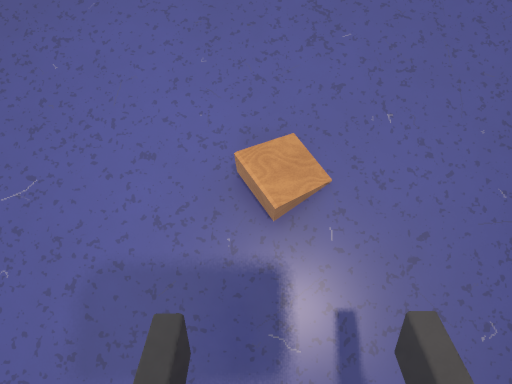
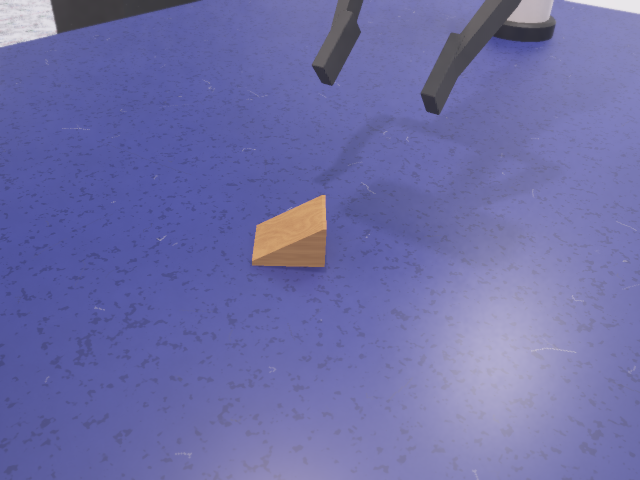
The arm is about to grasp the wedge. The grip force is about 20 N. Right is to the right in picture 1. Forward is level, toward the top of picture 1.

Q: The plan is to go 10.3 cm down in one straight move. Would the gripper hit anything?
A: Yes
